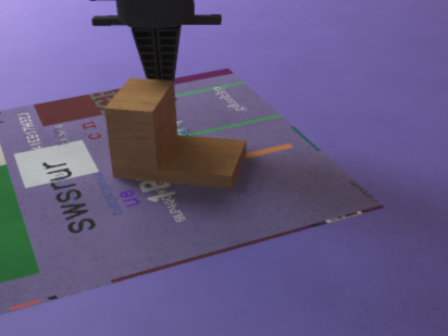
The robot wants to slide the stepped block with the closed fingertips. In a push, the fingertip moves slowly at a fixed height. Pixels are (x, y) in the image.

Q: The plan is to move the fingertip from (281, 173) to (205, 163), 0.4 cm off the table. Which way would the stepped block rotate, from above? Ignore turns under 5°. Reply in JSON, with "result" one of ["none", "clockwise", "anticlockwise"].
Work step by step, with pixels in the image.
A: In the image, it goes mostly left.
The center of mass is at (157, 135). Projected to the push's height, it's at (159, 157).
The push's line passes through the center of mass.
Pushing left, through the center of mass, slides it with almost no turn.
Answer: {"result": "none"}
